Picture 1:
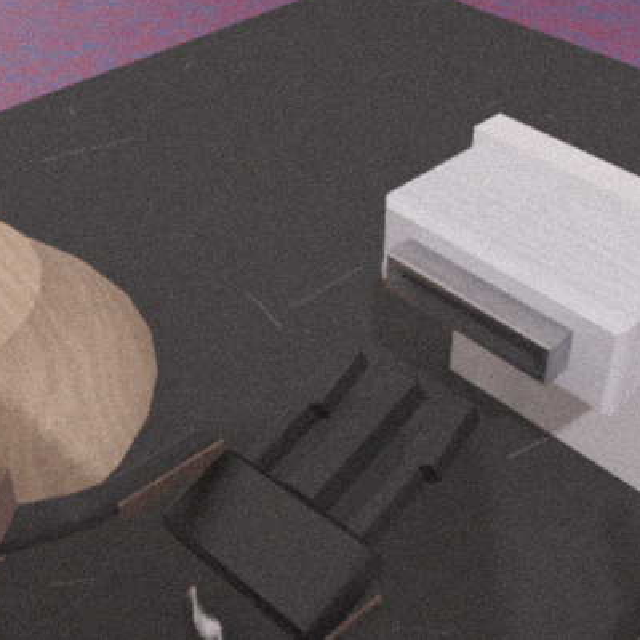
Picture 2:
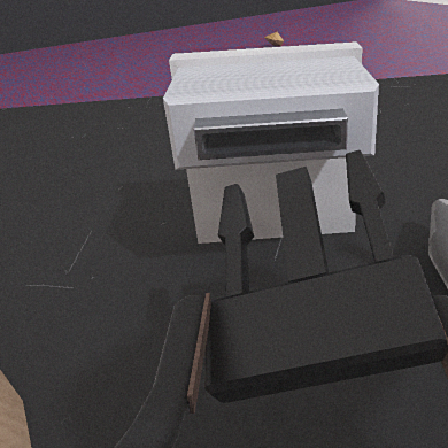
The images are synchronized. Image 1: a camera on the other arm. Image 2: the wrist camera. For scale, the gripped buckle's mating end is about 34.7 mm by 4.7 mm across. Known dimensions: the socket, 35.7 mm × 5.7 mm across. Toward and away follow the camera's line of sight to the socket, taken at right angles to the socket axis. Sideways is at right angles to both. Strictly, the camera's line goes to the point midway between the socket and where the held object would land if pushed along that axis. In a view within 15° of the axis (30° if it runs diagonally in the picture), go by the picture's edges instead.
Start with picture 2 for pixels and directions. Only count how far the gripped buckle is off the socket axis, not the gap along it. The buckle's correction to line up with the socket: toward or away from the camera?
Toward

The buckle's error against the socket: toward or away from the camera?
Away

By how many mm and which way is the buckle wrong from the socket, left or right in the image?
3.6 mm right

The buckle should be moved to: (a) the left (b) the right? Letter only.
a

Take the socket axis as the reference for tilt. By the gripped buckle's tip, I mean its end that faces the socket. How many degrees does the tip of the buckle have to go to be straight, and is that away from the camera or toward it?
19°, away from the camera

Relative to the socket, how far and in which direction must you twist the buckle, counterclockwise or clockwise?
Twist it 16° clockwise.

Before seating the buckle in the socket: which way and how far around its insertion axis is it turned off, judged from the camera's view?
counterclockwise 16°

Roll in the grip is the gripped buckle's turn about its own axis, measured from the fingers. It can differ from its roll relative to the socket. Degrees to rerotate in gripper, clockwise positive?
+17°

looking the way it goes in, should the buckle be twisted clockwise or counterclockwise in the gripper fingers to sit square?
clockwise
